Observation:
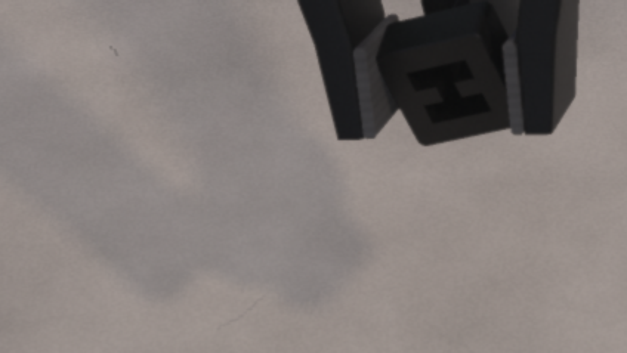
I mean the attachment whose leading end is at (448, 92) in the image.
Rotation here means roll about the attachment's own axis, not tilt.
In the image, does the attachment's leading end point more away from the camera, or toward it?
toward
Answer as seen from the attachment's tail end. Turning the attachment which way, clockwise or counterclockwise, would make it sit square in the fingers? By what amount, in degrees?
counterclockwise, 13.9°
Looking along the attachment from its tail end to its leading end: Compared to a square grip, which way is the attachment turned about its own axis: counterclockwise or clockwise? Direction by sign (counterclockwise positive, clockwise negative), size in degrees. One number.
-13.9
